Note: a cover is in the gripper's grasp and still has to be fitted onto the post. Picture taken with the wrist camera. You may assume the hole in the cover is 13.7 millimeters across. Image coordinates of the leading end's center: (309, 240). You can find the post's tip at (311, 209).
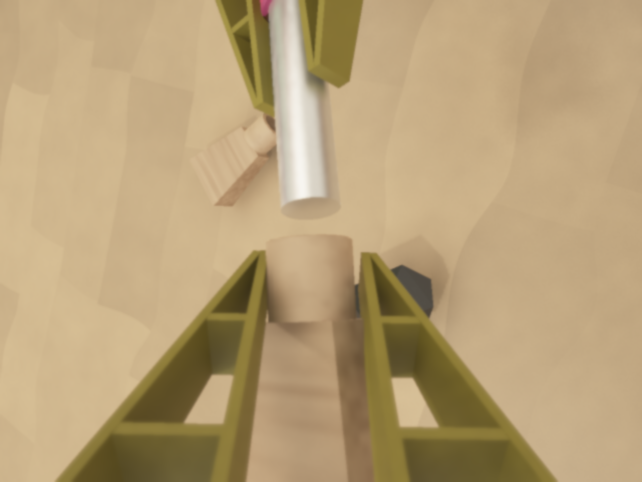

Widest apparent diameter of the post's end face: 60 px
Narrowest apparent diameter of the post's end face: 23 px
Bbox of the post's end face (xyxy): [280, 196, 341, 220]
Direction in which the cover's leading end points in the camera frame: [-0.04, -0.99, 0.13]
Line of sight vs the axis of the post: 68°
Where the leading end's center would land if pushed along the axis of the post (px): (306, 209)
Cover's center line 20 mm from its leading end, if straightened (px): (316, 337)

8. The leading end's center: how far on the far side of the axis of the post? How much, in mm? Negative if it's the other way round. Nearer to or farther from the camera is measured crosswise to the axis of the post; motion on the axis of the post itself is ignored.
0

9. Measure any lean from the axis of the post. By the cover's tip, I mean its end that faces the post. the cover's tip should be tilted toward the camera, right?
no

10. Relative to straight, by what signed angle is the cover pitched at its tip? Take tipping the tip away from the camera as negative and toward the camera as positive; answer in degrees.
+11°

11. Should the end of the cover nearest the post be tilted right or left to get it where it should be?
left

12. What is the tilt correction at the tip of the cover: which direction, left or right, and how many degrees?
Left, 2°
